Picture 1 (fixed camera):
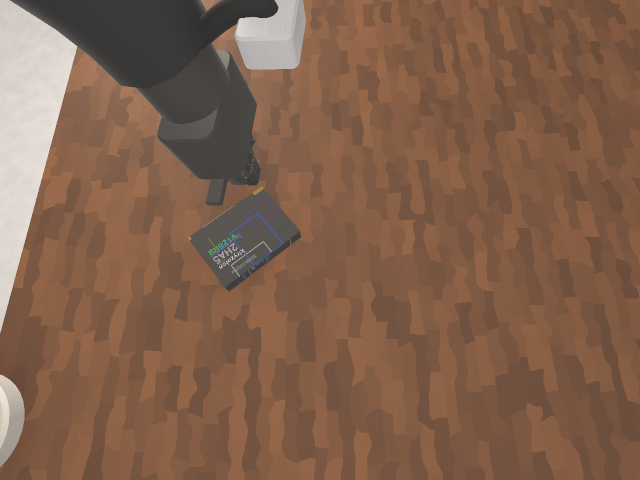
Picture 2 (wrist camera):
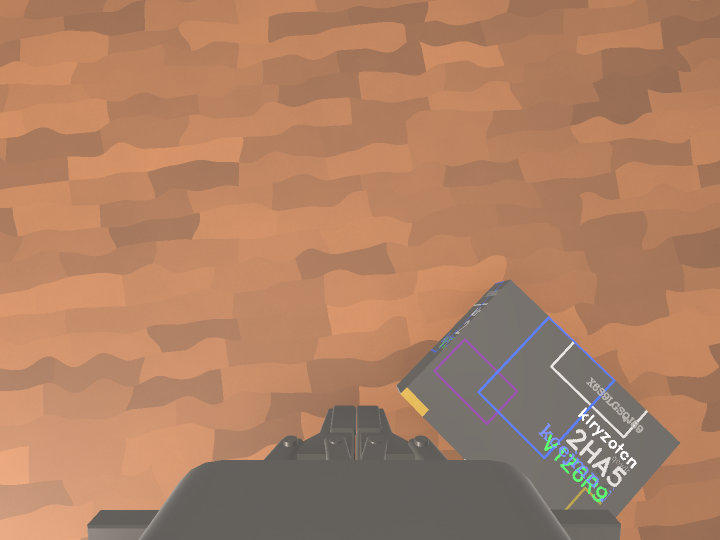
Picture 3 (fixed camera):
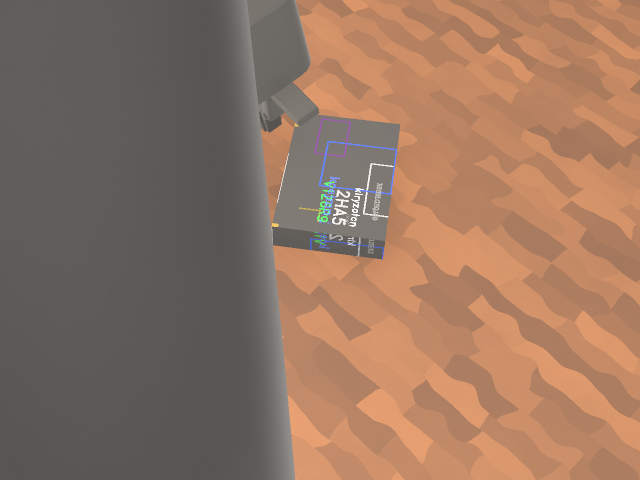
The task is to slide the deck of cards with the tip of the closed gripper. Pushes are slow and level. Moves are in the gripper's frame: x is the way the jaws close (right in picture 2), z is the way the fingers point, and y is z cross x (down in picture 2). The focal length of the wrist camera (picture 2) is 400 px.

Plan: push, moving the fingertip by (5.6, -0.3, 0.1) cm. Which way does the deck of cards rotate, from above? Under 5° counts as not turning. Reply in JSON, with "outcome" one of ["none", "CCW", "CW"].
{"outcome": "CW"}

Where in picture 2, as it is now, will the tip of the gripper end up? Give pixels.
(493, 412)
